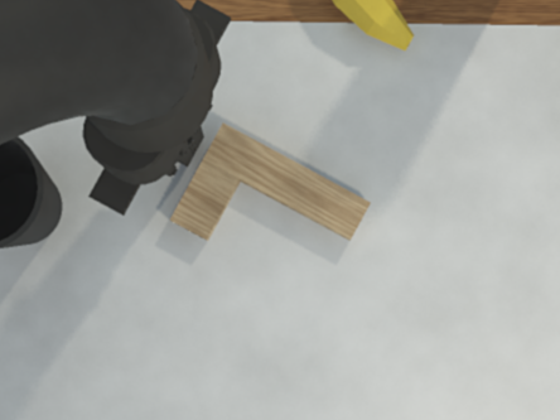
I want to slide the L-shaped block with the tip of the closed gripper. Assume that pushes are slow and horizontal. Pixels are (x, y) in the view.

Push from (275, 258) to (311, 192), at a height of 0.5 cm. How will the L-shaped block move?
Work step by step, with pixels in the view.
In the view, it goes mostly up.
The center of mass is at (263, 187).
The push's line passes right of the center of mass.
Pushing up, right of the center of mass, turns it counterclockwise.
Answer: It slides, and turns counterclockwise by about 25° (seen from above).
